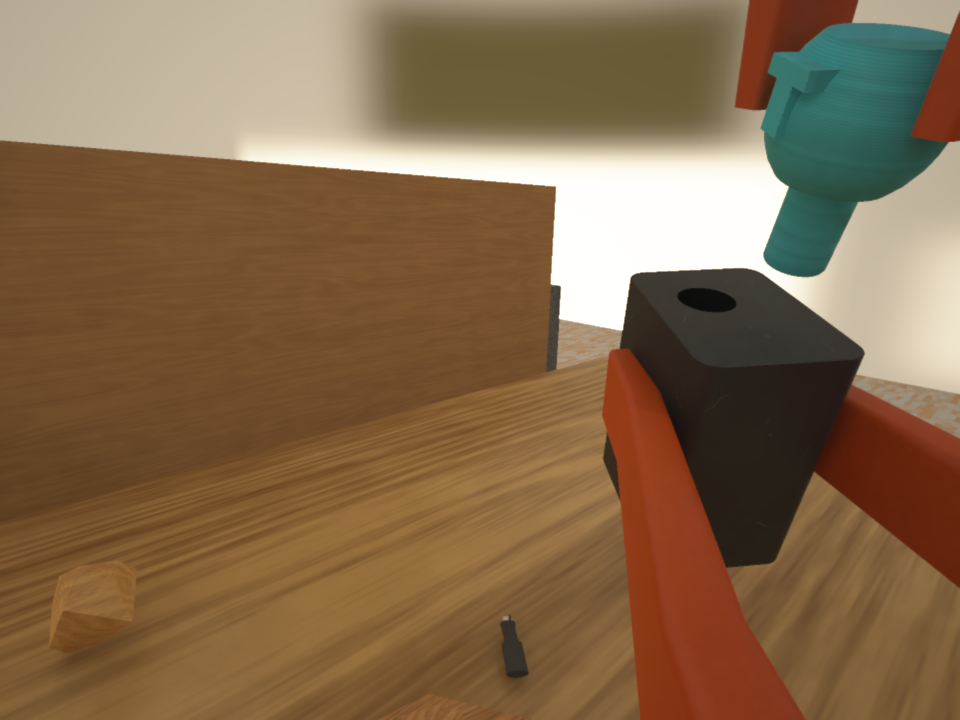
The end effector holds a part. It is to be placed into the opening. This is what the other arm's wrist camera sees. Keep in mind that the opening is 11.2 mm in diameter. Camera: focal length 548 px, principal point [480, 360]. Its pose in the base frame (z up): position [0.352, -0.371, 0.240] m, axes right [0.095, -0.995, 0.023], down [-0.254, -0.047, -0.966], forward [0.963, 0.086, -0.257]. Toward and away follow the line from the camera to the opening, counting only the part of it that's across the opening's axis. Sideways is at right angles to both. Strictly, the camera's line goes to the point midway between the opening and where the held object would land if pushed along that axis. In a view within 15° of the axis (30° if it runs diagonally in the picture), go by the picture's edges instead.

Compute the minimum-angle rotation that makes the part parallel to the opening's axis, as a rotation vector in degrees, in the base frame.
[-1, 9, 0]

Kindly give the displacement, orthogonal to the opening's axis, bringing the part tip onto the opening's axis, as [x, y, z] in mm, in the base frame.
[4.3, 11.9, 1.4]

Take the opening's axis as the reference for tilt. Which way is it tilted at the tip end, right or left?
left

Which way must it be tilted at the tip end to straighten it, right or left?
right

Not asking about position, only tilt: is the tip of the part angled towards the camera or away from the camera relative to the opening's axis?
away

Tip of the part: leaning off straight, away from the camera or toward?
Away
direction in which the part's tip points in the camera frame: [0.00, 0.75, 0.66]
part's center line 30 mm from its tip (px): [871, 81]
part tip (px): [793, 262]
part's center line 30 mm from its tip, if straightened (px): [852, 75]

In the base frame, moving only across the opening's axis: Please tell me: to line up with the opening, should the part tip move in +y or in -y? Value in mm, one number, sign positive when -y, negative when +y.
-11.9
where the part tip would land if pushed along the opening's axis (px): [777, 312]
